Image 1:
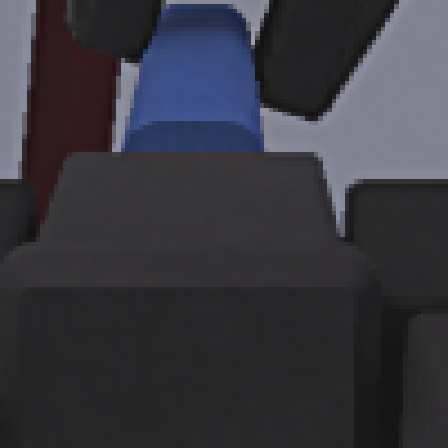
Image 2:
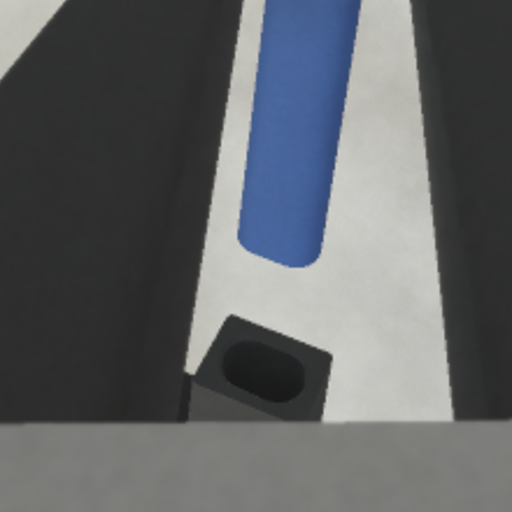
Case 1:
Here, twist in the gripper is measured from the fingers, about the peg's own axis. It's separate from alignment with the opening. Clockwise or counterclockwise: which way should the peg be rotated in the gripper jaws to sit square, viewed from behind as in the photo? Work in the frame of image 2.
Counterclockwise

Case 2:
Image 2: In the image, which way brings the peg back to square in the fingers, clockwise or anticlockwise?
anticlockwise
